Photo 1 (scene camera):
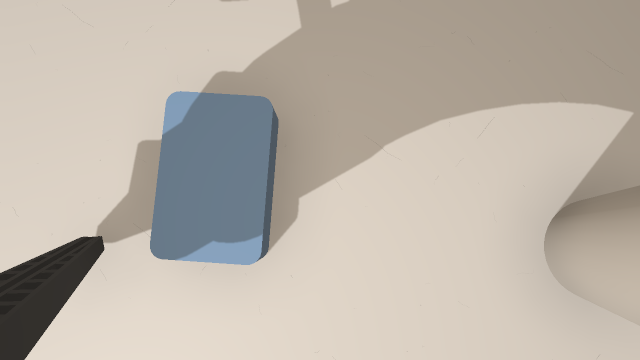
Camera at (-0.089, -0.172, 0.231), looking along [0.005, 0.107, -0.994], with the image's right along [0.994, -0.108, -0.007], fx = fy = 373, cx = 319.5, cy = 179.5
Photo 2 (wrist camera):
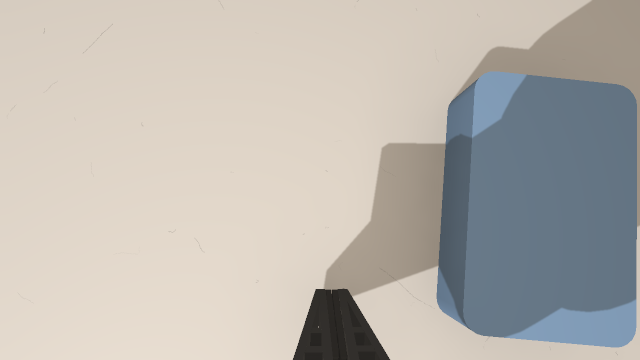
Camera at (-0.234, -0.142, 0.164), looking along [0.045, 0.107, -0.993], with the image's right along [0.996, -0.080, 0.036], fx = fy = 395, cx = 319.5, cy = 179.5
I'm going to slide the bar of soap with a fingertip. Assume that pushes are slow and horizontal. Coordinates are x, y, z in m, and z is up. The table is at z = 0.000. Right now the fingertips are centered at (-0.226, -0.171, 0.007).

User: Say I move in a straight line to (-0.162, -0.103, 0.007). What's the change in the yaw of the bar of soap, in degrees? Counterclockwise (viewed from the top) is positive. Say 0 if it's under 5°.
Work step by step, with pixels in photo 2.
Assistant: The push goes from (331, 298) to (470, 116).
In photo 2, it goes mostly up.
The center of mass is at (531, 206). Projected to the push's height, it's at (521, 207).
The push's line passes left of the center of mass.
Pushing up, left of the center of mass, turns it clockwise.
Answer: -19
